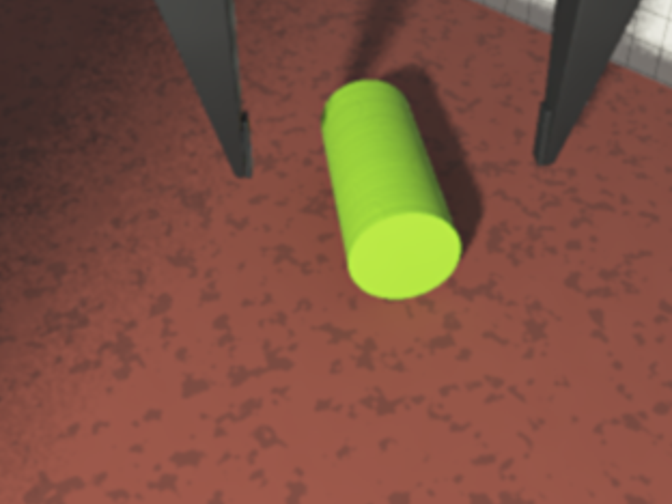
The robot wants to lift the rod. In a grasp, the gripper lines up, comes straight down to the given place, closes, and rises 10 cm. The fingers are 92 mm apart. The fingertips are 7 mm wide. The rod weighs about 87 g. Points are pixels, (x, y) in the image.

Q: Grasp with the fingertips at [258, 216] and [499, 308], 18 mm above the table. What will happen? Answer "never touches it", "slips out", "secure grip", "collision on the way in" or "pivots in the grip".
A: slips out
